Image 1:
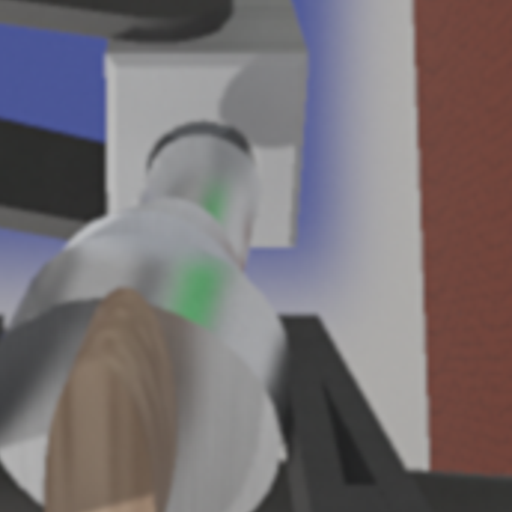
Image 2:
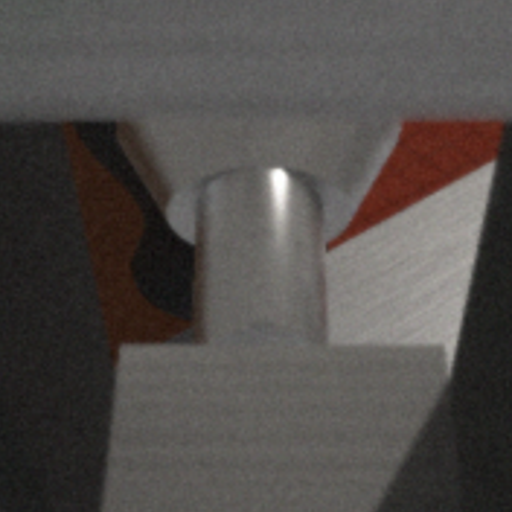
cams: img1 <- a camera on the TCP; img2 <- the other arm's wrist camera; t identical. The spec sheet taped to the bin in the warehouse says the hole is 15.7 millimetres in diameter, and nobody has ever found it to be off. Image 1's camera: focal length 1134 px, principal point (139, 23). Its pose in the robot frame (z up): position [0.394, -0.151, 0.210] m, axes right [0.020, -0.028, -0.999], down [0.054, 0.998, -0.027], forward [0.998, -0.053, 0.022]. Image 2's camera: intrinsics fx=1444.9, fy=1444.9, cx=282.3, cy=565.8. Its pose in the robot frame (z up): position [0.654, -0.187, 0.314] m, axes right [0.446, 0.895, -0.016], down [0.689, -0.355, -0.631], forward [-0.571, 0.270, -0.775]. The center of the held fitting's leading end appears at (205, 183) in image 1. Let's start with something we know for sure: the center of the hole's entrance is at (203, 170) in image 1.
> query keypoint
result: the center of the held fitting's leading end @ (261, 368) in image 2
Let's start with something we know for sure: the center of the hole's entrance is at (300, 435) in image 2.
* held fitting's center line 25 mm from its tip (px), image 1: (170, 292)

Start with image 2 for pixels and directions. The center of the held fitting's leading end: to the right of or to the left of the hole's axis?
left

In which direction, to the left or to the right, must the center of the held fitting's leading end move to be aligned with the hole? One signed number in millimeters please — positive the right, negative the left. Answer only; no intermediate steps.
+4
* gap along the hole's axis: 10 mm
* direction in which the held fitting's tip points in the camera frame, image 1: [0.21, -0.37, 0.90]

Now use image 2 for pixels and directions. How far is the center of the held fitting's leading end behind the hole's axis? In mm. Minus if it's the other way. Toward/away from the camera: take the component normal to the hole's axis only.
0
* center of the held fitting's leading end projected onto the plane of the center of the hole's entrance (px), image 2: (260, 433)
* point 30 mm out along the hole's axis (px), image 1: (215, 300)
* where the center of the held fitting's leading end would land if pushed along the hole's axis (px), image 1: (201, 144)

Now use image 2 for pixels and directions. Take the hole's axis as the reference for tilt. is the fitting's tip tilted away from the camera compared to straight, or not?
yes

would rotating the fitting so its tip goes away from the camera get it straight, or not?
no
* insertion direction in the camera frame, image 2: [0.00, 0.76, -0.65]

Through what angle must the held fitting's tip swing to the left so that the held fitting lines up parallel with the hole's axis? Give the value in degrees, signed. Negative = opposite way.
+1
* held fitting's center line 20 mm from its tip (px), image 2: (259, 229)
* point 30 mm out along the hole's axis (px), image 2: (298, 261)
